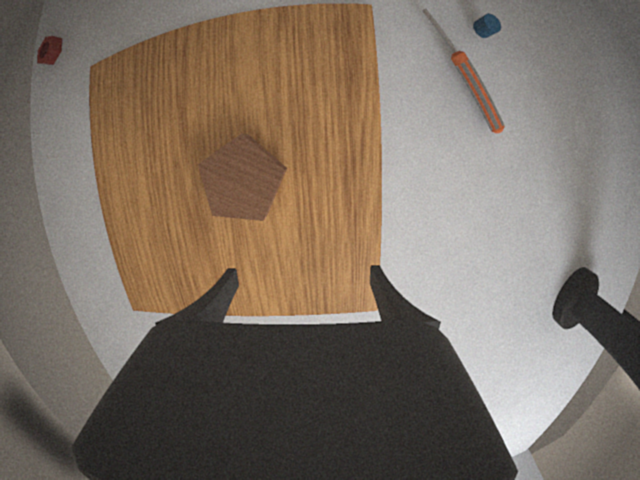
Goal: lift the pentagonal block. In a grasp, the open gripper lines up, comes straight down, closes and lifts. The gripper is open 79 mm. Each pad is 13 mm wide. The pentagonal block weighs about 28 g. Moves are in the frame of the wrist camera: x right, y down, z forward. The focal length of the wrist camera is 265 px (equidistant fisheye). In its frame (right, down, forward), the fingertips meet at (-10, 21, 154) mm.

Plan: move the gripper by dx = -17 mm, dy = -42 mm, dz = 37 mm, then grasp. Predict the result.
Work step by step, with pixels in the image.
Open fingertips: (231, 214) and (337, 210)
Their height above the table: 13 mm
Way in: a finger hits the pentagonal block at (228, 208).
Answer: A finger hits the pentagonal block on the way in.
